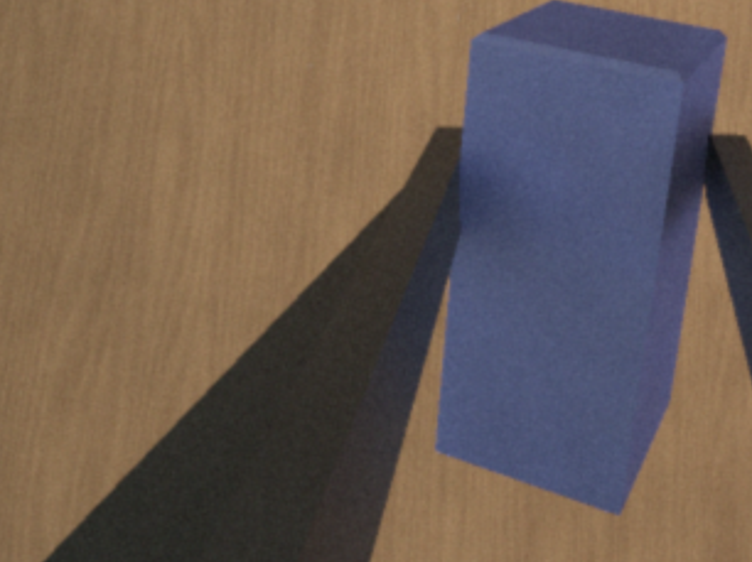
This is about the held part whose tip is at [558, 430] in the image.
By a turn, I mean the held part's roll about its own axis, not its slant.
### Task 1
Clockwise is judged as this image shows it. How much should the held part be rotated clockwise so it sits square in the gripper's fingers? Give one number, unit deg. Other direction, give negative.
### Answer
-18.4
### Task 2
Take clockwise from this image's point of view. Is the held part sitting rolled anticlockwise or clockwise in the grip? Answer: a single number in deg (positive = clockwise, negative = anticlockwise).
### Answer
18.4
